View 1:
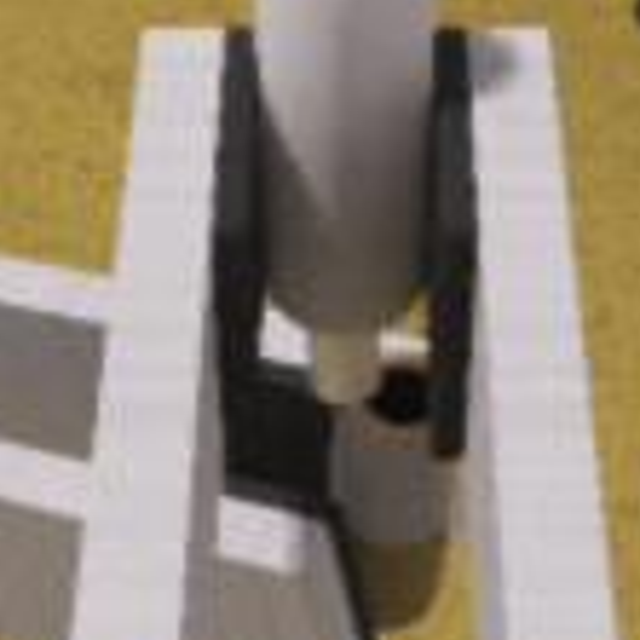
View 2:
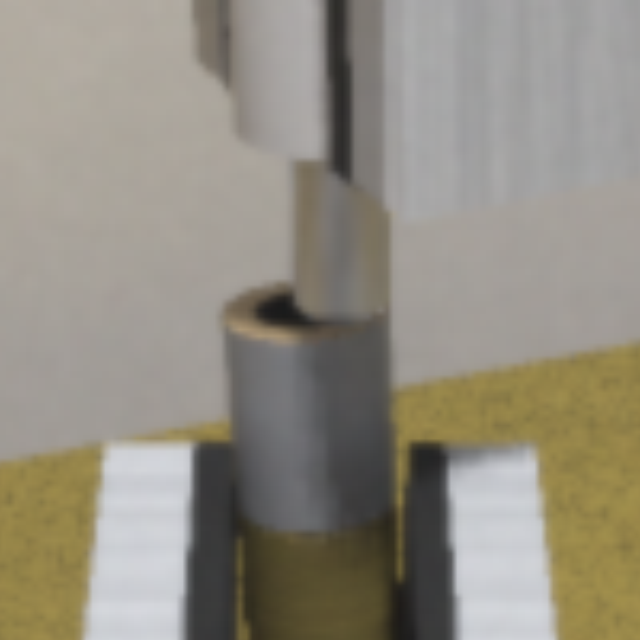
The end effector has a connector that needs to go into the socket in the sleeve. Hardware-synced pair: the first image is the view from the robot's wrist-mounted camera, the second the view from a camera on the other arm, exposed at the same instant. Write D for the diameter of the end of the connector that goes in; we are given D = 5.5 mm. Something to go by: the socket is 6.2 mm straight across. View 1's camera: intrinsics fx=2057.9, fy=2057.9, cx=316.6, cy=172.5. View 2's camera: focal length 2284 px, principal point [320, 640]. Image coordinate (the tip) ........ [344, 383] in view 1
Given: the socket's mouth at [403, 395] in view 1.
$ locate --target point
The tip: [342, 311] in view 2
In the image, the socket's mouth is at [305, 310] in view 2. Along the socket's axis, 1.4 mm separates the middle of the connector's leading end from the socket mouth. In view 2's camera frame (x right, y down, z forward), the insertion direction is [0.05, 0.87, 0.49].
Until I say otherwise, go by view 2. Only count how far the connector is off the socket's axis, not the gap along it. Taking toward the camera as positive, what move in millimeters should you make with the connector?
-4.1 mm

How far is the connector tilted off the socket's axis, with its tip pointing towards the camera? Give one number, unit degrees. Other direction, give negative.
-3.2

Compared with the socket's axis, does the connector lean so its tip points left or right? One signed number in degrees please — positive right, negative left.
-1.5
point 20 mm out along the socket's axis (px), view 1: [427, 203]
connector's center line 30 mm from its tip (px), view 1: [345, 75]
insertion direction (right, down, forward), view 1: [-0.06, 0.74, 0.67]
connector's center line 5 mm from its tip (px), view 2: [340, 227]
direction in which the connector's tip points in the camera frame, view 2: [0.02, 0.84, 0.54]
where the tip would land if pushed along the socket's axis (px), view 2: [343, 334]
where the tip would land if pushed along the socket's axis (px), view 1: [342, 395]

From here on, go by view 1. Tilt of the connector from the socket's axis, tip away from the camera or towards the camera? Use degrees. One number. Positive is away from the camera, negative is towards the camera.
0.4

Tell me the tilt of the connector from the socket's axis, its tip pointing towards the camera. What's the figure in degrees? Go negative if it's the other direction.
-0.4

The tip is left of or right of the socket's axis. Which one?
left

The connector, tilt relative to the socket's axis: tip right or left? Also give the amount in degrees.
right, 3.5°

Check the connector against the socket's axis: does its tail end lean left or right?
left
